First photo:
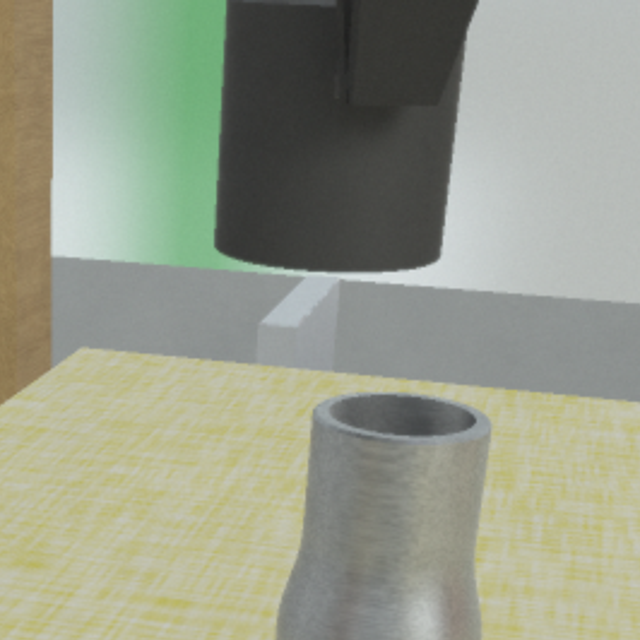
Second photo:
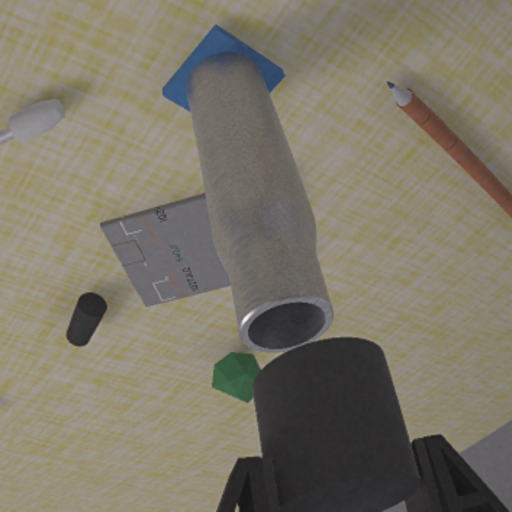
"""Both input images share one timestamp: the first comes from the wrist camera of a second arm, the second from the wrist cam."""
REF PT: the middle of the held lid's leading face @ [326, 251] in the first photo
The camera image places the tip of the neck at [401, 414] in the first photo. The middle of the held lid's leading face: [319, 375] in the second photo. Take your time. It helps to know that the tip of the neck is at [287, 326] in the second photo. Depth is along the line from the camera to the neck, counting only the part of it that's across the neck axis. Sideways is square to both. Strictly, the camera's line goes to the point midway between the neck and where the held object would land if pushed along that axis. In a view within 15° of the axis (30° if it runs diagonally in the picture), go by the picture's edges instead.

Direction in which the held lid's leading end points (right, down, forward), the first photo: [-0.02, 0.90, 0.43]
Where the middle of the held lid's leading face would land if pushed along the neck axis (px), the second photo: [299, 294]
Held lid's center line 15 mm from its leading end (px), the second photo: [333, 438]
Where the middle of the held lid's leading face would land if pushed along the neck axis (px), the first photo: [312, 416]

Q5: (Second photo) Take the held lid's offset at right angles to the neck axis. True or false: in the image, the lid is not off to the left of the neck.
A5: True

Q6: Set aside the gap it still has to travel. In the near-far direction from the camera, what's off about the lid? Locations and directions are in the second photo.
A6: It's too near the camera.

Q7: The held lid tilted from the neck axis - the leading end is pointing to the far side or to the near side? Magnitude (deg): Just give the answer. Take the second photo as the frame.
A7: 0°
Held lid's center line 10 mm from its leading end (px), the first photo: [333, 170]
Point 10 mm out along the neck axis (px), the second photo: [294, 360]
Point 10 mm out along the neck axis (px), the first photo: [409, 342]
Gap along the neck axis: 22 mm
